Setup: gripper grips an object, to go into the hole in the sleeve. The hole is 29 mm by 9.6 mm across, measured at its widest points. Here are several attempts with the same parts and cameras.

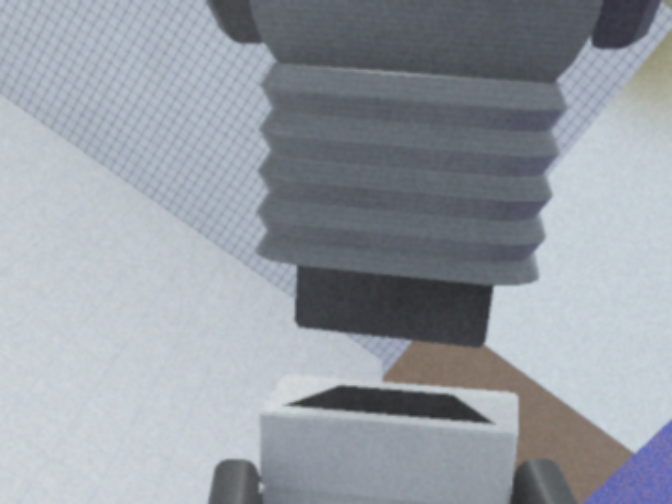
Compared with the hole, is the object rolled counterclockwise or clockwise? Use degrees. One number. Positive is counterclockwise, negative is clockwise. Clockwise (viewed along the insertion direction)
+1.8
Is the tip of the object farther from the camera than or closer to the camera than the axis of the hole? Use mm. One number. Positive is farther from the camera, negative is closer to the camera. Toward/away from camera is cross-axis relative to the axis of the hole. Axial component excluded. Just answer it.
-5.1
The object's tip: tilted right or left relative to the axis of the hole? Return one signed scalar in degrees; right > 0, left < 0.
-2.9
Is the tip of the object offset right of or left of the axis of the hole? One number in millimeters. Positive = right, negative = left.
-0.6
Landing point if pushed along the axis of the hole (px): [386, 416]
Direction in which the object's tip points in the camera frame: [-0.06, 0.90, 0.44]
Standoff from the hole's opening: 12.0 mm

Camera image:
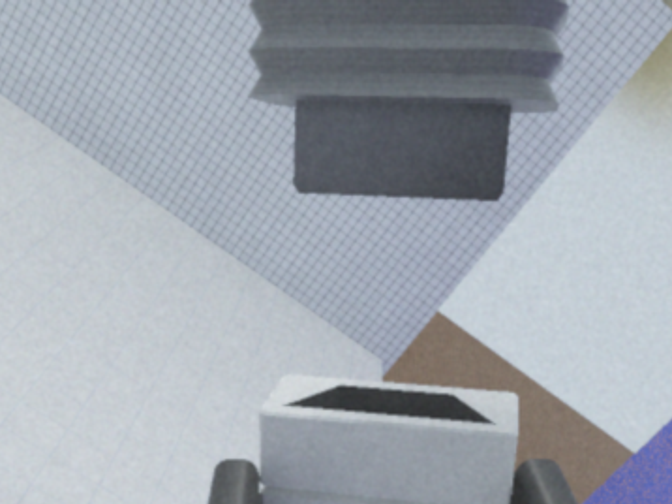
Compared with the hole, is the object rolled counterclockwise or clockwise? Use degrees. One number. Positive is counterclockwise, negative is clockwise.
-1.8
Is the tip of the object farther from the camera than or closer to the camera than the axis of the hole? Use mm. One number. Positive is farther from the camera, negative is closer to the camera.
-8.5
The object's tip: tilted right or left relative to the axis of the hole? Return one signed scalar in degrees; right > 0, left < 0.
-0.7
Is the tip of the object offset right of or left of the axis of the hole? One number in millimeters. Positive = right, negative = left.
-0.2
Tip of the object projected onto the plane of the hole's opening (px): [388, 426]
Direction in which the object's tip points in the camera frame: [-0.03, 0.96, 0.29]
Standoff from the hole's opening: 29.2 mm

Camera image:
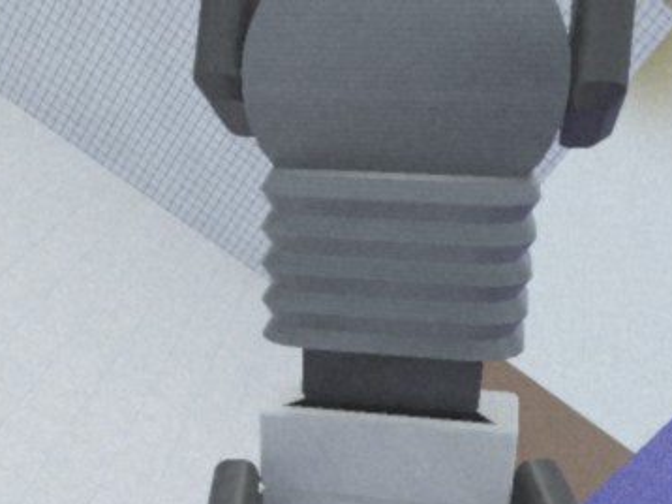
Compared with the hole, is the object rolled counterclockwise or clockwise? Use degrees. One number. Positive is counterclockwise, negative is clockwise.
0.0
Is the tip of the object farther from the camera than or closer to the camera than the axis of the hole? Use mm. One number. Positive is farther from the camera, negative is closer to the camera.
0.0
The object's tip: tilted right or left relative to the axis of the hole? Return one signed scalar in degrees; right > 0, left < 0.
0.0
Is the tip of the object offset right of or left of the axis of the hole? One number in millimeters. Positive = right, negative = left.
0.0
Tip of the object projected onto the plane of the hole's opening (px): [391, 401]
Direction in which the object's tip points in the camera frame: [-0.01, 0.90, 0.43]
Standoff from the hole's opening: 0.7 mm

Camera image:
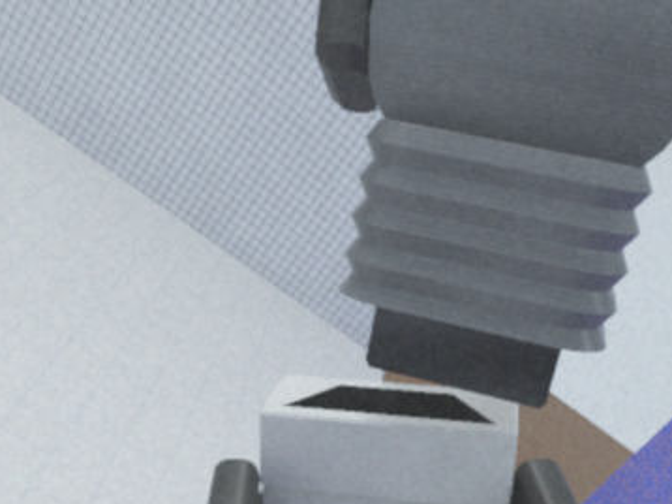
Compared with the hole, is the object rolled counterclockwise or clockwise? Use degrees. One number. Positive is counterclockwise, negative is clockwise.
-4.6
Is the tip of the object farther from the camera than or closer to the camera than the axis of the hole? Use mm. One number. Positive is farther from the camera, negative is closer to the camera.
-2.0
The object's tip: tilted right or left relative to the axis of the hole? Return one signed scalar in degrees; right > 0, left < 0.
-8.6
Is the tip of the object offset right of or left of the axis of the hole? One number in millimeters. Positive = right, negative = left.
+8.5
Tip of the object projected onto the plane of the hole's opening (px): [453, 410]
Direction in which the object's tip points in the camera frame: [-0.16, 0.91, 0.39]
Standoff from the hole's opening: 4.3 mm

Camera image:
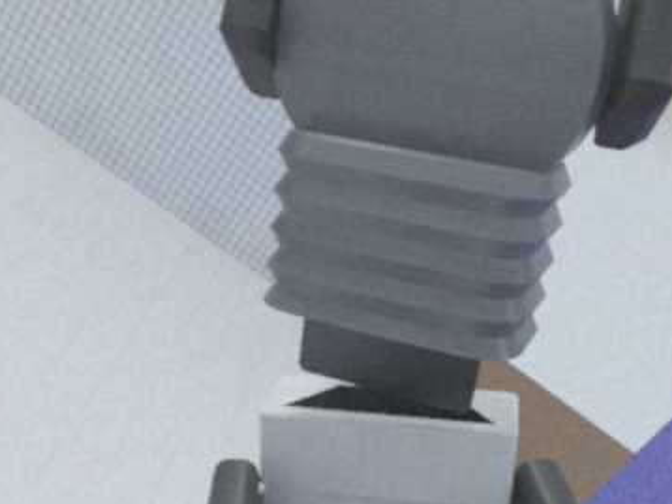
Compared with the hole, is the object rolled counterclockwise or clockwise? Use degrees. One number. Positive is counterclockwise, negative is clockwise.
-11.0
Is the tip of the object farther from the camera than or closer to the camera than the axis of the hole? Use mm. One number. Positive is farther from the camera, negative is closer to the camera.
-2.6
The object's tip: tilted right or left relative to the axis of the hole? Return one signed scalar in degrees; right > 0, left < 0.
-6.3
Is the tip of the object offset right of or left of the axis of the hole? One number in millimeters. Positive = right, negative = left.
-0.4
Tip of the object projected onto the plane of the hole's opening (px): [388, 408]
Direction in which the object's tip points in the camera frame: [-0.12, 0.89, 0.44]
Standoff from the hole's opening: 3.6 mm

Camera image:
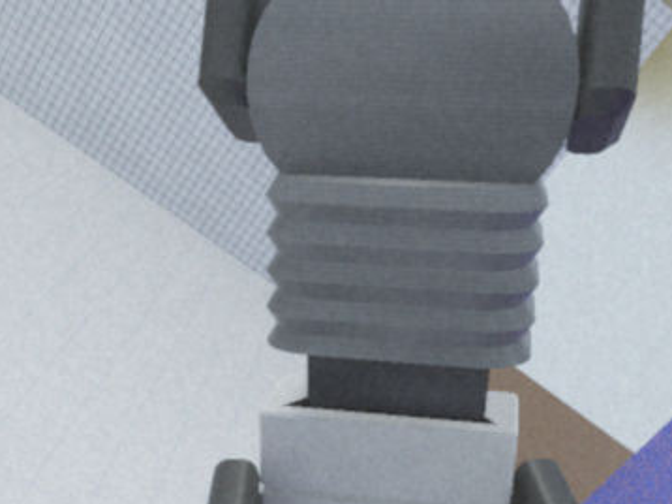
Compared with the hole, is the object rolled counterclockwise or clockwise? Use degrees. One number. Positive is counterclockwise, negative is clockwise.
0.0
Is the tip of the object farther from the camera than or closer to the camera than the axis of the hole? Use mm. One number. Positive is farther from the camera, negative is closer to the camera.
-1.0
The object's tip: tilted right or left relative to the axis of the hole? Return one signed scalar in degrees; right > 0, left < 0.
0.0
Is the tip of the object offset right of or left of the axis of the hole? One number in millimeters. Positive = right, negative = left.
+0.8
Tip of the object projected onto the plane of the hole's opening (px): [397, 404]
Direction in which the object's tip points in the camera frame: [-0.01, 0.90, 0.43]
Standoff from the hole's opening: 0.2 mm
